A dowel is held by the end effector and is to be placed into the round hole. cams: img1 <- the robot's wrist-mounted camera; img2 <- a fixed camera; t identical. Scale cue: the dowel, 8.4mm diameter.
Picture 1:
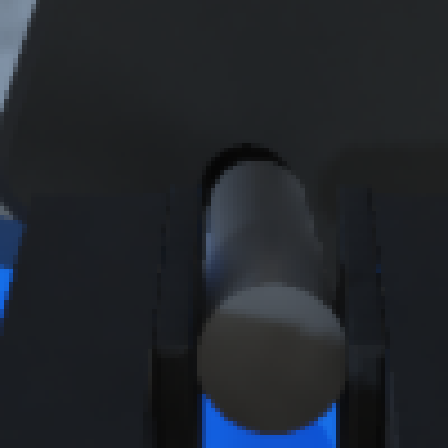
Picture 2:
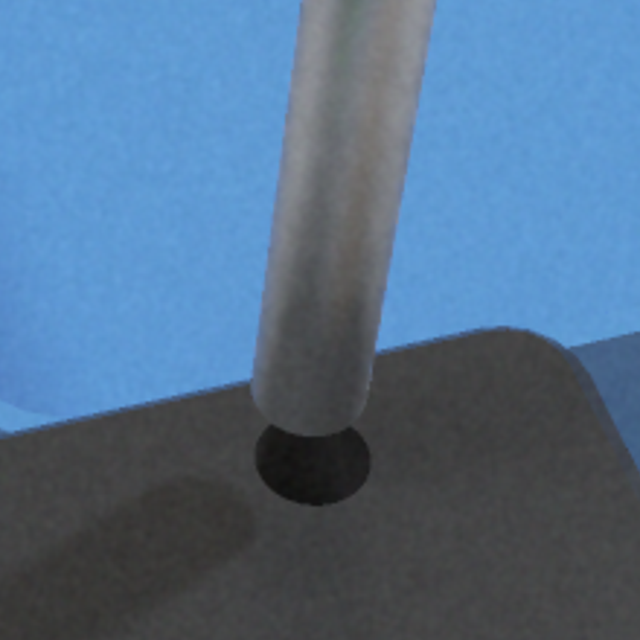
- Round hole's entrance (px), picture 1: (247, 191)
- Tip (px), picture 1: (258, 208)
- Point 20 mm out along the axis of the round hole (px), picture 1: (244, 234)
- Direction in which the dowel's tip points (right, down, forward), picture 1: [-0.02, -0.17, 0.99]
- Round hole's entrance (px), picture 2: (312, 458)
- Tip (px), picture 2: (309, 387)
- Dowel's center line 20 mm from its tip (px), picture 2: (334, 219)
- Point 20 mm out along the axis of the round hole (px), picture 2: (328, 283)
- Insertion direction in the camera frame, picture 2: [0.04, 0.71, 0.71]
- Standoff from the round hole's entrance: 9.2 mm
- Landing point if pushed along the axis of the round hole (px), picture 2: (302, 465)
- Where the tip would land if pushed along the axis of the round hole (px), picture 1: (258, 190)
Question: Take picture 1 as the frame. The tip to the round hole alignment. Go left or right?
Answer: Left
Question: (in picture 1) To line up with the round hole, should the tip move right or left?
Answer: Left
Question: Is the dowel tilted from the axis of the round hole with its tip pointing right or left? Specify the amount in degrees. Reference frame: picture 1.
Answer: Left, 1°
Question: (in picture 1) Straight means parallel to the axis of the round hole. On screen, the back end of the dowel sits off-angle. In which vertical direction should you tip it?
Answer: Down
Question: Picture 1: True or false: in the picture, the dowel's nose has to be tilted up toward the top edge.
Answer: True
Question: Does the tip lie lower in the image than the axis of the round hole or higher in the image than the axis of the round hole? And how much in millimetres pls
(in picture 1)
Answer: Higher, 0.1 mm
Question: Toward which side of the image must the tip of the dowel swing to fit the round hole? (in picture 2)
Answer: Right
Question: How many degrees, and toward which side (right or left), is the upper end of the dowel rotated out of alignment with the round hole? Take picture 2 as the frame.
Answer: 2° to the right
